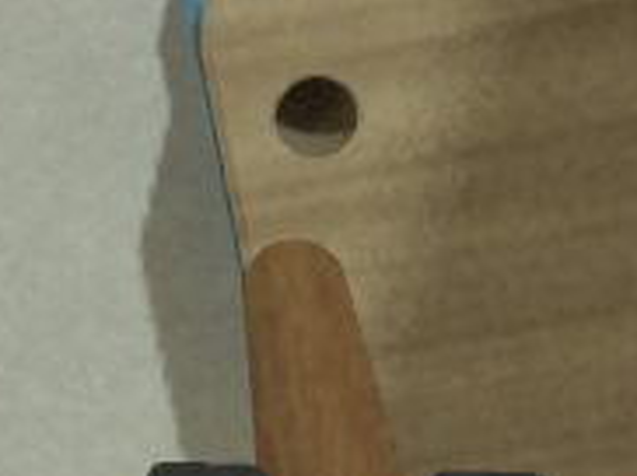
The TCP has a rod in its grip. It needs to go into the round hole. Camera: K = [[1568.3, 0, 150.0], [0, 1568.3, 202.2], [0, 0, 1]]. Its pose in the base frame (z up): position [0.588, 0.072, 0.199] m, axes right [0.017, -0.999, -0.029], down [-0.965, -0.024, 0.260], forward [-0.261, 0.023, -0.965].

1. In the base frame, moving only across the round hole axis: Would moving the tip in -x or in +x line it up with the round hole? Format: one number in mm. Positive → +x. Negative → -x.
+5.4
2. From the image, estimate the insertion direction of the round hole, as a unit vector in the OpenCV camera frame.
[0.03, -0.26, 0.97]
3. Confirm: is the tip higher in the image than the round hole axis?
no
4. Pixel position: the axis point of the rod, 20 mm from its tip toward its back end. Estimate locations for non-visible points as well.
[311, 379]
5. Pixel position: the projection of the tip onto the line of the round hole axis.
[354, 226]
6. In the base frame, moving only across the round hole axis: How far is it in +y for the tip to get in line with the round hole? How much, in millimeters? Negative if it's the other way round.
-4.6
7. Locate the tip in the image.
[294, 288]
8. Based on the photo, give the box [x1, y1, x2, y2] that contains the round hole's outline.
[275, 78, 358, 159]
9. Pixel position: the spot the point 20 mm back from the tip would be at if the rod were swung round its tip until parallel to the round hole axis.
[311, 379]
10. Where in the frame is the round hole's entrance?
[316, 119]
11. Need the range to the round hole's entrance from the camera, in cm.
16.8 cm
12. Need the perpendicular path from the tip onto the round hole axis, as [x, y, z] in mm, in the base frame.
[5.4, -4.6, 0.0]
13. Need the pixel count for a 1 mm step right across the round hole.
9.4
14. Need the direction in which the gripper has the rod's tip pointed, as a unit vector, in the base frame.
[0.00, 0.00, -1.00]
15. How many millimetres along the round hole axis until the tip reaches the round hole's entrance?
Hard to tell when looking along the axis: roughly 34 to 52 mm. A side view would help.
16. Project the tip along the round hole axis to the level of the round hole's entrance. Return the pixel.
[271, 167]
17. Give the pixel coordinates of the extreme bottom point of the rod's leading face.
[293, 338]
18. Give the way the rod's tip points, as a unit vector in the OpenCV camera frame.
[0.03, -0.26, 0.97]
